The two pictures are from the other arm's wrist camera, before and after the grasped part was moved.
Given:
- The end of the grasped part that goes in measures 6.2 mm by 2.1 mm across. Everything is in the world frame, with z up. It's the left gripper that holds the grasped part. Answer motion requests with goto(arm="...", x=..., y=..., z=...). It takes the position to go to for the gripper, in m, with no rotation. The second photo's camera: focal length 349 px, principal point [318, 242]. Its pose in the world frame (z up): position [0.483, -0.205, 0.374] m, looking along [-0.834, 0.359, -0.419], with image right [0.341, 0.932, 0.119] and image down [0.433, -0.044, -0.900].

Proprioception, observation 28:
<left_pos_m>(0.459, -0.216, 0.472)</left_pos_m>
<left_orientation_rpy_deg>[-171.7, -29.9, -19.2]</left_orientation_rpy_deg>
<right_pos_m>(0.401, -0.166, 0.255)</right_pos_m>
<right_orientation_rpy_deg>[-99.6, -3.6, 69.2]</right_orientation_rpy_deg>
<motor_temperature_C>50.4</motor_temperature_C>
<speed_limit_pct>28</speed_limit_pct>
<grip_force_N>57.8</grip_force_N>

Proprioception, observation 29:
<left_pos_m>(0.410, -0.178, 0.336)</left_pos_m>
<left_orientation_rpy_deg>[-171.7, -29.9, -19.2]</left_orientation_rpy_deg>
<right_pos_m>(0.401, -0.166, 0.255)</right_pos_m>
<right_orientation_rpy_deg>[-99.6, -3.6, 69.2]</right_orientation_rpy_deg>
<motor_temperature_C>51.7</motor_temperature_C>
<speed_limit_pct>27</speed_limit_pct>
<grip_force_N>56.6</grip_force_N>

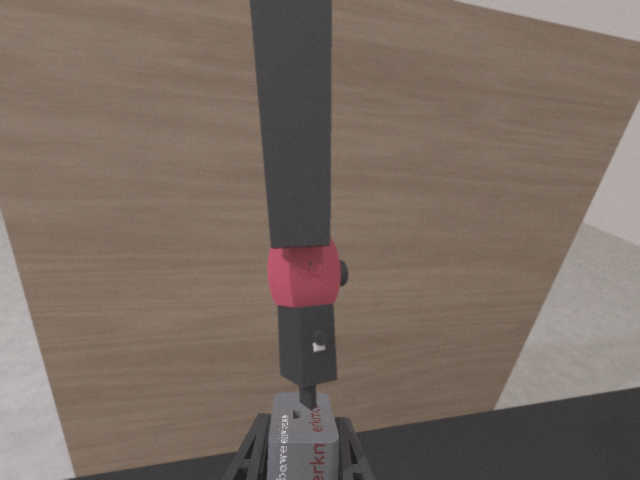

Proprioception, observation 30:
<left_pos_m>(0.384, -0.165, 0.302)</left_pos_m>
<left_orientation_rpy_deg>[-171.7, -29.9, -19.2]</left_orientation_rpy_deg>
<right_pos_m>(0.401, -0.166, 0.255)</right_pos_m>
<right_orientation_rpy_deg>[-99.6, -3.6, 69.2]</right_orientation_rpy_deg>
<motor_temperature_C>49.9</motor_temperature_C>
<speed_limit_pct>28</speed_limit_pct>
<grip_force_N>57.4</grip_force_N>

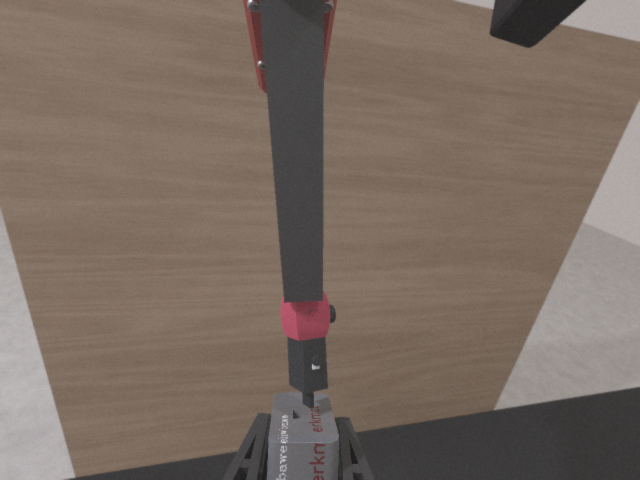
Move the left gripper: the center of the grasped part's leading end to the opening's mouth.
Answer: goto(arm="left", x=0.384, y=-0.169, z=0.299)

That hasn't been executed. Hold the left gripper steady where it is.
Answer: goto(arm="left", x=0.384, y=-0.165, z=0.302)
